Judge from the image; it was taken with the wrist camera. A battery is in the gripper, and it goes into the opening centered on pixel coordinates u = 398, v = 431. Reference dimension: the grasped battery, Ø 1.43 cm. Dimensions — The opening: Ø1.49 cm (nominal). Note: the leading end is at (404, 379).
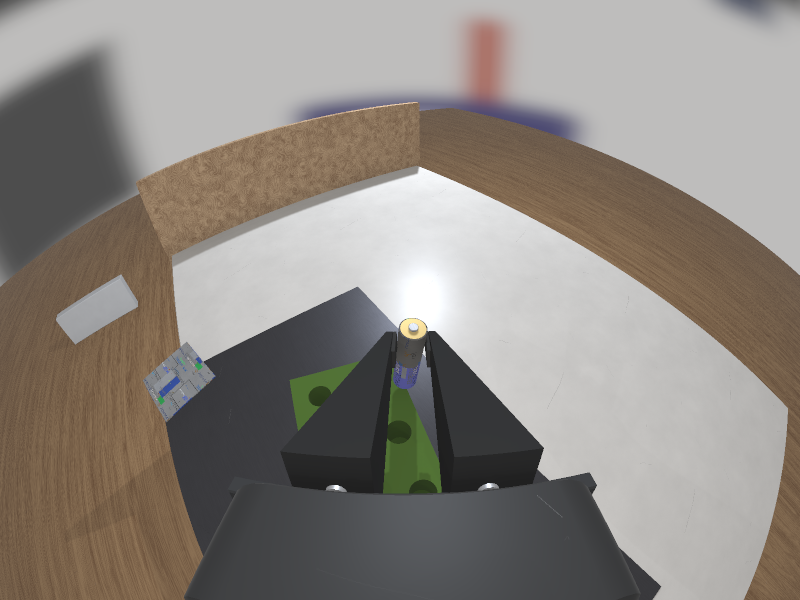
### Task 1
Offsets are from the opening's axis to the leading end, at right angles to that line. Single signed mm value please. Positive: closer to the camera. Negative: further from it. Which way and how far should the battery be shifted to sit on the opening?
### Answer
32.8
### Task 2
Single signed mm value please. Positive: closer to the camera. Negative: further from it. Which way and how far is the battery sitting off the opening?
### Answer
-32.8
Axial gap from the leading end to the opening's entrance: 5.3 mm
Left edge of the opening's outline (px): (385, 432)
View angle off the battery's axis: 30 deg
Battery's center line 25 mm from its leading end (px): (408, 356)
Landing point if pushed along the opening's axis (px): (404, 383)
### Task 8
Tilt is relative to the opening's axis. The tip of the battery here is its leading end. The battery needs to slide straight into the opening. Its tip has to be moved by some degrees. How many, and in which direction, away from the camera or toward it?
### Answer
3 degrees, toward the camera.
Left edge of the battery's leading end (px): (393, 379)
